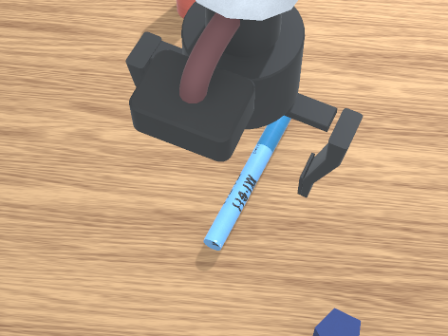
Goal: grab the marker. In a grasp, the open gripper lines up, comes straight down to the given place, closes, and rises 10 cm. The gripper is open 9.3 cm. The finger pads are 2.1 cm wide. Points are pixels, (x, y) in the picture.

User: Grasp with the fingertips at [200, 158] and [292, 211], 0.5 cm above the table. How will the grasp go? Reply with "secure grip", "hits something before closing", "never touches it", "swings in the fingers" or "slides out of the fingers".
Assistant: secure grip
